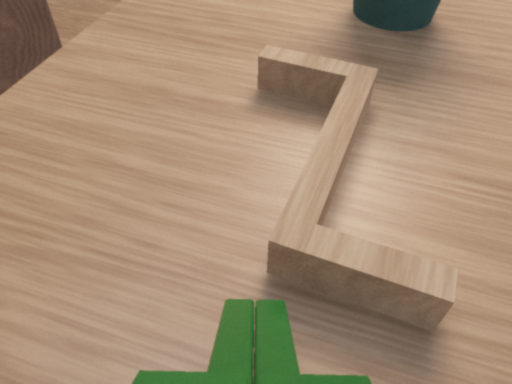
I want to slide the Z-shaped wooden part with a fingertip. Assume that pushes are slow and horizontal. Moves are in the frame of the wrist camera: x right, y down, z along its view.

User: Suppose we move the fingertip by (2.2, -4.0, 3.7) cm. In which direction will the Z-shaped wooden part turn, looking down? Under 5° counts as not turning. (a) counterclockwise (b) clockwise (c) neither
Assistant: c

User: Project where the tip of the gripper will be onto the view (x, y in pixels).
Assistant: (307, 205)

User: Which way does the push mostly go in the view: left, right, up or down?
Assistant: up

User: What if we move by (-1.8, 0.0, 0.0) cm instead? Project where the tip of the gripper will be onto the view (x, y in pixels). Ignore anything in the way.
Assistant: (200, 330)

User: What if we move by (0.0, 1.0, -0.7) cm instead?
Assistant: (254, 369)
